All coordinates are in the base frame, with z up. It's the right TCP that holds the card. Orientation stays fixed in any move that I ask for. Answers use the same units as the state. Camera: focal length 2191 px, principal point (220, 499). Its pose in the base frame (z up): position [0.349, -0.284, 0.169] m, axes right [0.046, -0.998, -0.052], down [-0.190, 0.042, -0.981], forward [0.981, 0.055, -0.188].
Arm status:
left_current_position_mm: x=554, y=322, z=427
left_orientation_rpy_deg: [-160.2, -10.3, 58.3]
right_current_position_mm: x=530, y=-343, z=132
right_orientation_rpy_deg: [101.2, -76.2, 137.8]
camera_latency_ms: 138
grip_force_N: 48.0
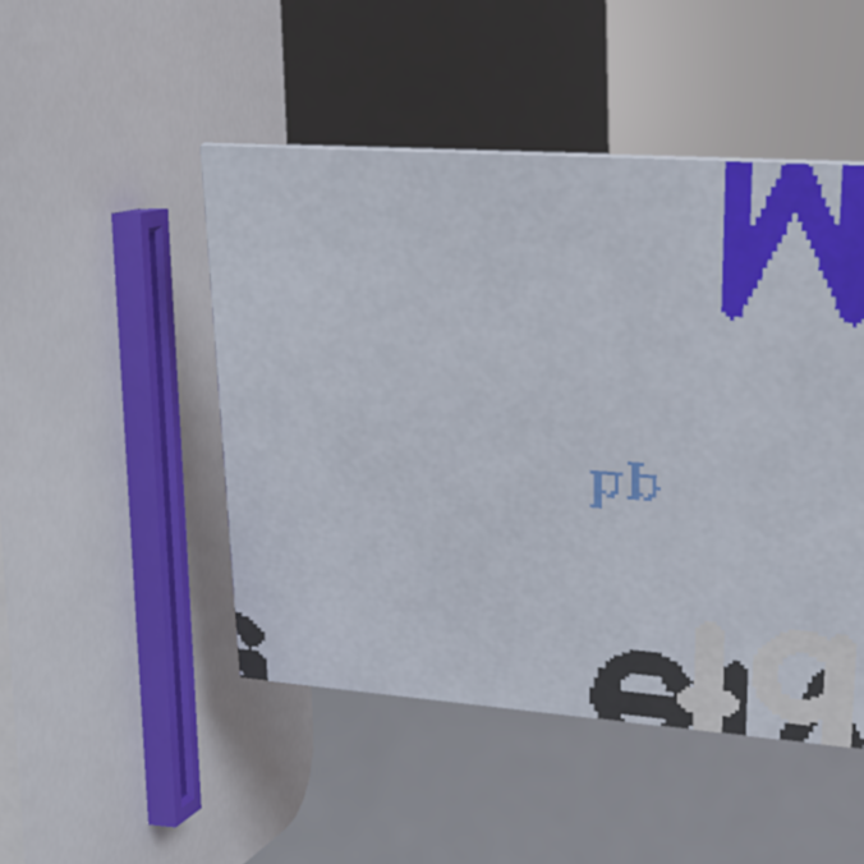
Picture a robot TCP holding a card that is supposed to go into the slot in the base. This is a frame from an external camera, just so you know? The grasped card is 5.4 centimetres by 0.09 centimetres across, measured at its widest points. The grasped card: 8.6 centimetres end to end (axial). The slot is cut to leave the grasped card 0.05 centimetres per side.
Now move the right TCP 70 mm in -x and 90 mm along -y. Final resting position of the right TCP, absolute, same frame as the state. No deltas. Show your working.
Now at x=530, y=-343, z=132
Move by x=-70, y=-90, z=0
x: 530 - 70 = 460
y: -343 - 90 = -433
z: 132 + 0 = 132
Answer: x=460, y=-433, z=132
